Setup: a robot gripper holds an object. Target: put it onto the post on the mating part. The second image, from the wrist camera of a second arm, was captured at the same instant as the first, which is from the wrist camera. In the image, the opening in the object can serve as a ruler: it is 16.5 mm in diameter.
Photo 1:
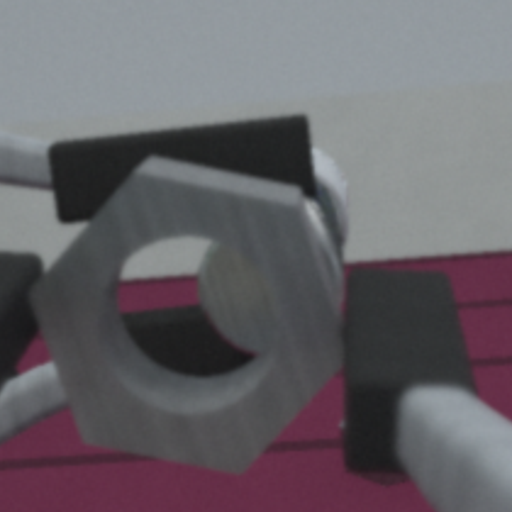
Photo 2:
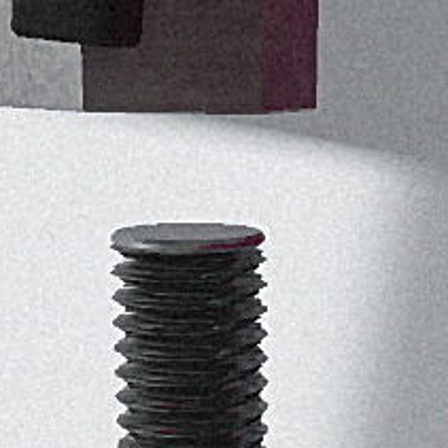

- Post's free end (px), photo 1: [270, 288]
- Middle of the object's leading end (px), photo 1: [201, 297]
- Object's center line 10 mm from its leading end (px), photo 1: [192, 318]
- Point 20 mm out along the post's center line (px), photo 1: [261, 325]
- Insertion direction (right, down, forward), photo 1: [-0.02, -0.19, 0.98]
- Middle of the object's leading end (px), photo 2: [159, 108]
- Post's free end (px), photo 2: [188, 230]
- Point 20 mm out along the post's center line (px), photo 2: [183, 16]
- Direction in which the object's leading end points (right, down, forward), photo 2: [-0.02, 0.95, 0.31]
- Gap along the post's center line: 11.8 mm
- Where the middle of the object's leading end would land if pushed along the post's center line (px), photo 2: [163, 238]
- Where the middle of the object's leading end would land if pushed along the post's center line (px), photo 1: [210, 277]
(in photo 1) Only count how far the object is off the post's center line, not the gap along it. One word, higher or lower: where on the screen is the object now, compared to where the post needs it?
higher
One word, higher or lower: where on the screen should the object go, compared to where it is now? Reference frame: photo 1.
lower
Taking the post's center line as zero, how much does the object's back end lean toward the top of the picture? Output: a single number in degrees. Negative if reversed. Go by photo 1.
-0.7
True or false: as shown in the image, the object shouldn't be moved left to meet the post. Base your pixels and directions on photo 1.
True
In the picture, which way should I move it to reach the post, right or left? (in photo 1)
right
